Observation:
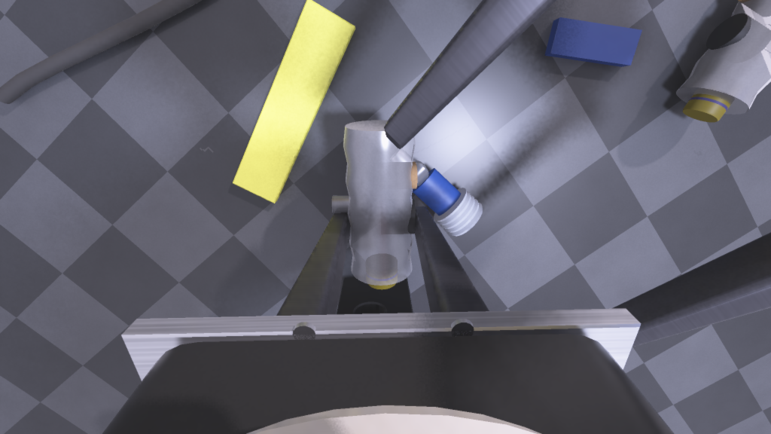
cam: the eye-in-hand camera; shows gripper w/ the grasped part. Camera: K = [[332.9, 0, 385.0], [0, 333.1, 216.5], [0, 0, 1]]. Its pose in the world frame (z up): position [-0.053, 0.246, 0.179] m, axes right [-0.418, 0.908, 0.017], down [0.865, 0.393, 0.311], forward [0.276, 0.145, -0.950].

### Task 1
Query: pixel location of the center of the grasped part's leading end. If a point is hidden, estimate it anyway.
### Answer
(381, 280)

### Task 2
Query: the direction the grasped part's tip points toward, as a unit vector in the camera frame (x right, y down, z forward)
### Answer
[0.01, 0.91, 0.41]

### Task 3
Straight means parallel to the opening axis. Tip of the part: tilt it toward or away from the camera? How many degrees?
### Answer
Toward, 6.2°

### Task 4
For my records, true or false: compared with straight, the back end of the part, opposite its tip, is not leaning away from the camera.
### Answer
True

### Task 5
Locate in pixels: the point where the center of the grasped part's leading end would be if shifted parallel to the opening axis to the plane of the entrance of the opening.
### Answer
(382, 311)

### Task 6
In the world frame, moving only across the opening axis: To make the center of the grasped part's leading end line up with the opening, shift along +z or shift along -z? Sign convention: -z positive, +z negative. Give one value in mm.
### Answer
0.5

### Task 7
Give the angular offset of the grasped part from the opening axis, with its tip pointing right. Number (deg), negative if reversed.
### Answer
0.0

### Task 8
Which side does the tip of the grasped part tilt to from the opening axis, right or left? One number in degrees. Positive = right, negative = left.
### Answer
0.0

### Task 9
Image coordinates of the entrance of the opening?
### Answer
(370, 311)

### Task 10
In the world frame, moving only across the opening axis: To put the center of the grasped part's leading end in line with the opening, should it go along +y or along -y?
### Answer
-y

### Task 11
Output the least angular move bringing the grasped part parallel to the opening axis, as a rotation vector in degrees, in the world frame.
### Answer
[3, -6, 0]

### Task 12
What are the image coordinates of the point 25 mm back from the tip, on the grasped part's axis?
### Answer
(381, 233)

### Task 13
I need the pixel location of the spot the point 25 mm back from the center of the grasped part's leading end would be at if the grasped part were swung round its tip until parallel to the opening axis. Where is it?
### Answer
(380, 231)

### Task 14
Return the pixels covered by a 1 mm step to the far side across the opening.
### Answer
1.2

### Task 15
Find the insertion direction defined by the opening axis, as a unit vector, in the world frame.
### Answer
[0.90, 0.43, 0.00]

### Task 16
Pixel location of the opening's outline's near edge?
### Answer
(370, 320)

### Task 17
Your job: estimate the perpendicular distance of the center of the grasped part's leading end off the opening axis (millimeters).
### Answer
6.2
